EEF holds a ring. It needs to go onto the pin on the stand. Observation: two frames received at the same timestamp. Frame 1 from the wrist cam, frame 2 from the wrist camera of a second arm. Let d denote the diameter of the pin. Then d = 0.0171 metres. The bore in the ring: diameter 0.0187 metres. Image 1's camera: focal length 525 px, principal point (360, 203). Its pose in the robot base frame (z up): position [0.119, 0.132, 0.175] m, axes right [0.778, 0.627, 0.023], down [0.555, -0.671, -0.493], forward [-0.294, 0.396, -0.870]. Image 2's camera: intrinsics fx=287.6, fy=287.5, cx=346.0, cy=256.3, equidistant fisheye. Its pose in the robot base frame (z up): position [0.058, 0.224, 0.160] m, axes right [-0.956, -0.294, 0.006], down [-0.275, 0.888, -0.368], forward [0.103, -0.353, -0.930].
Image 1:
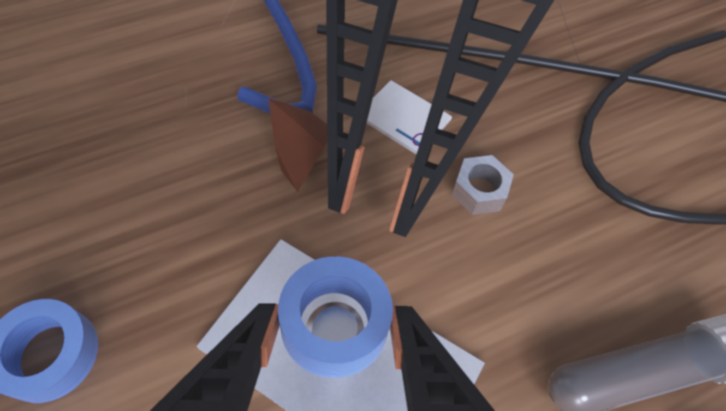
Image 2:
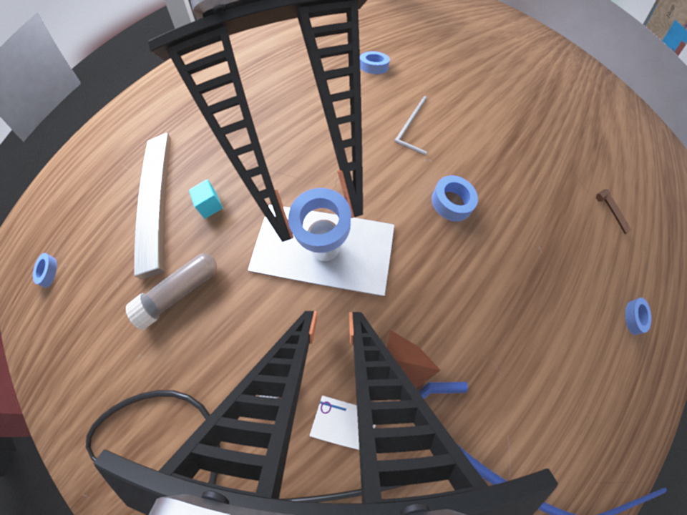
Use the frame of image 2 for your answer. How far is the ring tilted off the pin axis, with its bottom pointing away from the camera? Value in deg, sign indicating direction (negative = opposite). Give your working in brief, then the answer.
Bottom at (321, 224)
10 mm back along its center line: (319, 217)
If it were straight, that would be at (319, 214)
The difference has a component of 1.9 px closer to the camera
At about 1.83 px/mm, that's 1.9 / 1.83 = 1.0 mm
Its top leans asin(1.0 / 10) = 6° that way, so its bottom points farther from the camera
Final answer: 6

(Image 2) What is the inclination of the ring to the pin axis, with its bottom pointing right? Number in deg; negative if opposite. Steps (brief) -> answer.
Bottom at (321, 224)
10 mm back along its center line: (319, 217)
If it were straight, that would be at (319, 214)
The difference has a component of 0.6 px left
At about 2.12 px/mm, that's 0.6 / 2.12 = 0.3 mm
Its top leans asin(0.3 / 10) = 2° that way, so its bottom points right
Final answer: 2

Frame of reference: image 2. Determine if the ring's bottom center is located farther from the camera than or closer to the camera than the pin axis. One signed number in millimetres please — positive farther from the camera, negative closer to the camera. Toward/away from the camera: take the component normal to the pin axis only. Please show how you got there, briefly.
Image 2: bottom at (321, 224), pin at (322, 231)
Image 1: bottom at (334, 324), pin at (334, 327)
Let g be the gap along the axis, d the offset away from image 2's camera, and s the offset to the right in image 2
s ≈ -0.2 mm
In image 2 it looks 3.5 mm out along the axis: 0.45 g + 0.89 d = 3.5
In image 1 it looks 1.1 mm out along the axis: 0.28 g - 0.92 d + 0.28 s = 1.1
Solving: g = 6.4 mm, d = 0.7 mm
Final answer: 0.7
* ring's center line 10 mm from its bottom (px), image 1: (335, 309)
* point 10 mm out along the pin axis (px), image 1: (334, 317)
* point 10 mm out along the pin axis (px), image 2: (321, 222)
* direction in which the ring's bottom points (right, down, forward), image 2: [0.00, 0.26, 0.96]
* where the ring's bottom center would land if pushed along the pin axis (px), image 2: (322, 230)
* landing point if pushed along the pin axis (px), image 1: (334, 330)
